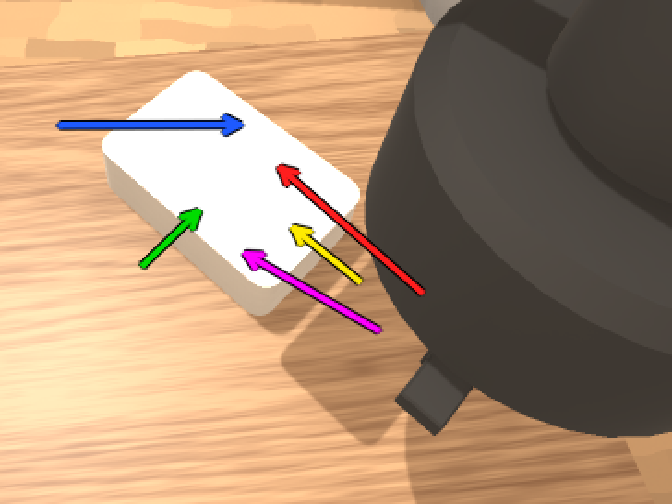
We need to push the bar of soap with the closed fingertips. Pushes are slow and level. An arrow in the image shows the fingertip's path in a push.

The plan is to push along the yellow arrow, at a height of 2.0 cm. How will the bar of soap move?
It slides along with almost no turn.
